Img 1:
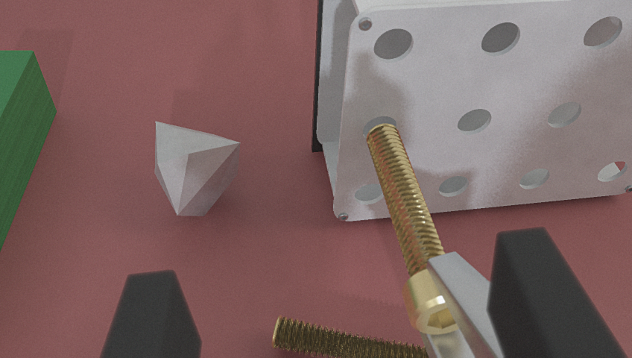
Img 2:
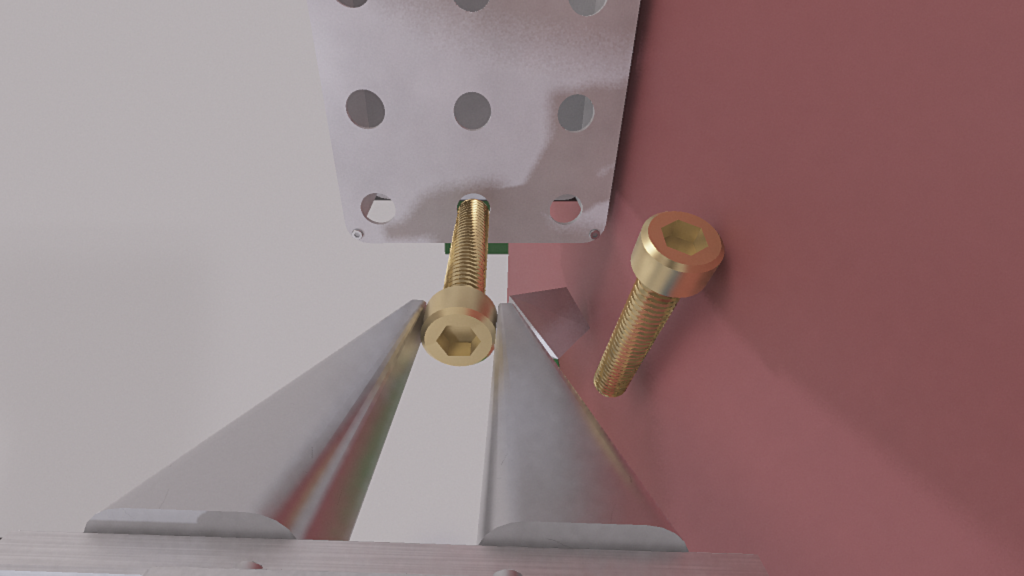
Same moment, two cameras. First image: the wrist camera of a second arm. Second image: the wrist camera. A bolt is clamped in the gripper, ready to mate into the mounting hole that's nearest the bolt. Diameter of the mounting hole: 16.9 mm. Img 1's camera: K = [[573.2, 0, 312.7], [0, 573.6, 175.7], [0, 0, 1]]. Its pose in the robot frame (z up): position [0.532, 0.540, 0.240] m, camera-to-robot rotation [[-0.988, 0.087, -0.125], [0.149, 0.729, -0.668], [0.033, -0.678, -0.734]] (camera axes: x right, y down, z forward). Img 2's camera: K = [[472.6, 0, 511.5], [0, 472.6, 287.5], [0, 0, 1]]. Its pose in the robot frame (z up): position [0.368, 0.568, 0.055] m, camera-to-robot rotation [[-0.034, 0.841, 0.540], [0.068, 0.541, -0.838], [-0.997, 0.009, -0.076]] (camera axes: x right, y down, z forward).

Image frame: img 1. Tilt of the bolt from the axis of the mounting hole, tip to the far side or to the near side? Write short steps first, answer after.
If it were straight, the bolt would be seen about 46° from end-on
It's seen about 43° from end-on
Its back end leans 46 - 43 = 3° to the near side, so its tip points to the far side
Final answer: far side

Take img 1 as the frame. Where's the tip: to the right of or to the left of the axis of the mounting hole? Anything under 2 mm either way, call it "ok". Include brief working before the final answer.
Tip at (382, 135), mounting hole at (380, 129)
Gap along the axis ≈ 4.0 mm
Pushed straight in, it lands at (380, 129)
Its miss has a component of 0.1 px left
Scale that way ≈ 2.12 px/mm
Offset = 0.1 / 2.12 = 0.0 mm
Final answer: ok
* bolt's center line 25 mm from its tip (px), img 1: (394, 172)
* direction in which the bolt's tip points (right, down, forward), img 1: [-0.14, -0.70, 0.70]
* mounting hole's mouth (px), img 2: (473, 209)
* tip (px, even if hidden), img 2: (473, 212)
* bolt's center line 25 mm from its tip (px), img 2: (470, 235)
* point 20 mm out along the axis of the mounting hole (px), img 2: (473, 226)
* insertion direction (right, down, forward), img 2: [-0.07, -0.54, 0.84]
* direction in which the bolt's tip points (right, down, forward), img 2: [-0.02, -0.55, 0.84]
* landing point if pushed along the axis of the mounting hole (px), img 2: (473, 209)
